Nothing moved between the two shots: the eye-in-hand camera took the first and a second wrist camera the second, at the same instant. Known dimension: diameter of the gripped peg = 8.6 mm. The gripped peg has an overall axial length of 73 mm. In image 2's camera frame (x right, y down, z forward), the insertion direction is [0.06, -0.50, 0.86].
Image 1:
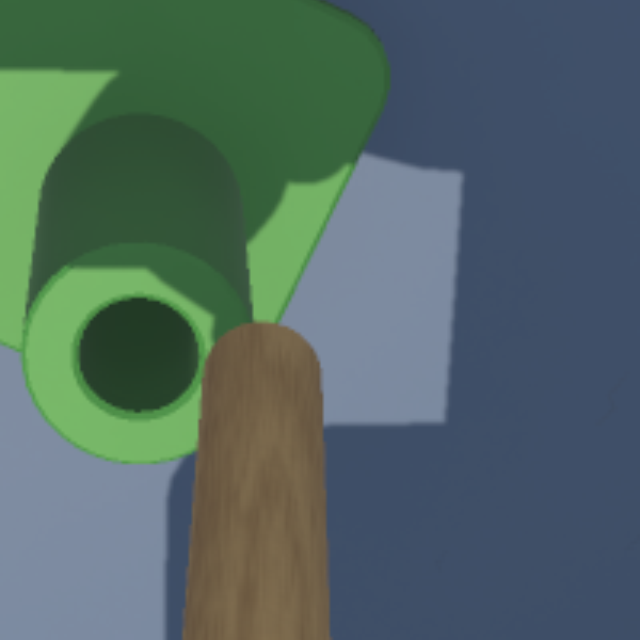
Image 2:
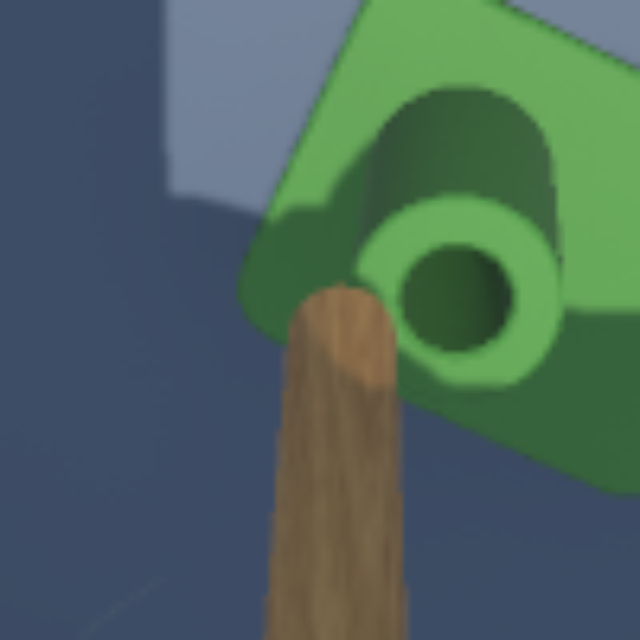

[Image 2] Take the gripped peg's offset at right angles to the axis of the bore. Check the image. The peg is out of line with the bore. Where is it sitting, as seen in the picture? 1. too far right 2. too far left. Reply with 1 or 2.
2
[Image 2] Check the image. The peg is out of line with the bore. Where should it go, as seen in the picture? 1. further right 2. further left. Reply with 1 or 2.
1
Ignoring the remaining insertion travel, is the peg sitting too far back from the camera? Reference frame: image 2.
Yes.
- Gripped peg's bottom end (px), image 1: [262, 378]
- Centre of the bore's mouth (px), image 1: [138, 358]
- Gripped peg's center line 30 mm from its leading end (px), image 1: [258, 556]
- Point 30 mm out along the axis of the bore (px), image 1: [136, 528]
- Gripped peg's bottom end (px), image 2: [341, 338]
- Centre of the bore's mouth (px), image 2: [456, 302]
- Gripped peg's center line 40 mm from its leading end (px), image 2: [336, 563]
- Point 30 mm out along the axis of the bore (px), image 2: [452, 449]
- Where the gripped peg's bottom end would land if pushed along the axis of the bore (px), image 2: [346, 309]
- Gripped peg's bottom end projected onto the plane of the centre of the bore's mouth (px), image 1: [259, 346]
